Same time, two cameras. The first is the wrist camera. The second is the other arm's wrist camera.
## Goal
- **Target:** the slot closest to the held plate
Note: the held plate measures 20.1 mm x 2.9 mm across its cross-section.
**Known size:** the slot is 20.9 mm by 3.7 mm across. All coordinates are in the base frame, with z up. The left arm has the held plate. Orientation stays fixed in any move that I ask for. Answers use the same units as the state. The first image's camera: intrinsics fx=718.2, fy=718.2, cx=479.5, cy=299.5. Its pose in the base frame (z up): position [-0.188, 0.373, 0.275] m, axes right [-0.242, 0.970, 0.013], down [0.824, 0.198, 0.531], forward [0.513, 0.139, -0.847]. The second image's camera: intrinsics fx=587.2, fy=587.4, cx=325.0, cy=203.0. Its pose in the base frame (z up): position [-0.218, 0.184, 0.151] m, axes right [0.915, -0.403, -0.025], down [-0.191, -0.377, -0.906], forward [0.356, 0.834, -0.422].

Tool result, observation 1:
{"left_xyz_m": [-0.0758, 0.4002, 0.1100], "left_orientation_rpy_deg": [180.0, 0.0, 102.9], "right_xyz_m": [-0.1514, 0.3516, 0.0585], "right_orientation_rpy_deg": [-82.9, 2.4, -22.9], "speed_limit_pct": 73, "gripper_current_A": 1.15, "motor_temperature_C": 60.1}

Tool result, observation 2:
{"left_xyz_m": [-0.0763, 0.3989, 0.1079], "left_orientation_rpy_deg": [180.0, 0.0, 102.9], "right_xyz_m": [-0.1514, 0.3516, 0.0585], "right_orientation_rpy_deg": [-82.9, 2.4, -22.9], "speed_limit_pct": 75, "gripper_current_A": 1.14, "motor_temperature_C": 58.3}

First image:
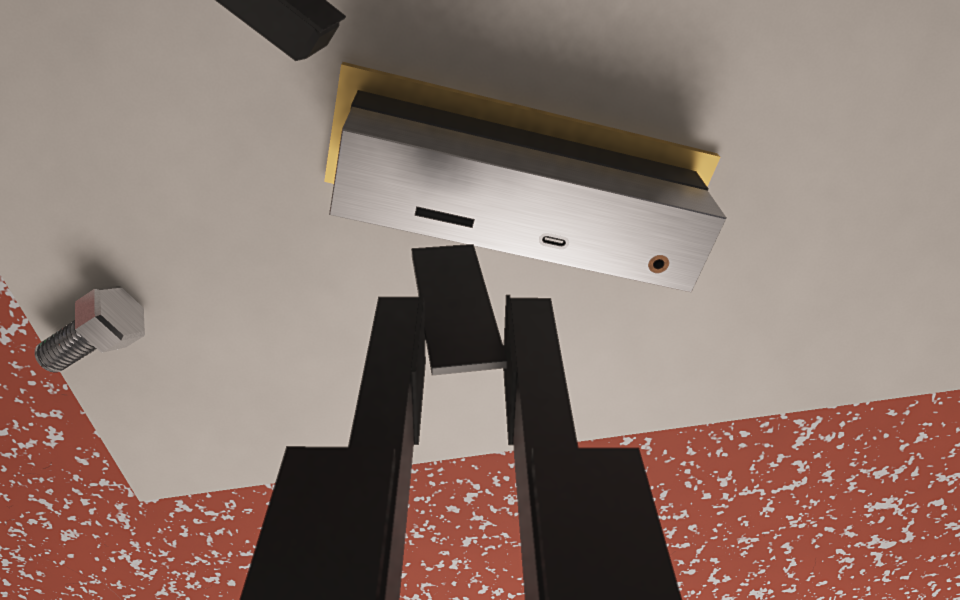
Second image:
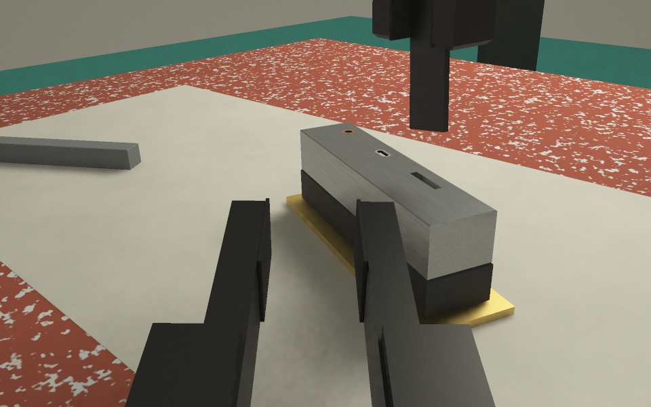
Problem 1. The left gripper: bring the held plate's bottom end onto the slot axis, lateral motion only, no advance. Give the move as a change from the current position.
[-0.0001, 0.0000, 0.0000]
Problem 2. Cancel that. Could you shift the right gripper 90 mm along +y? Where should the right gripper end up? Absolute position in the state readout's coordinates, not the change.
[-0.1514, 0.4416, 0.0585]
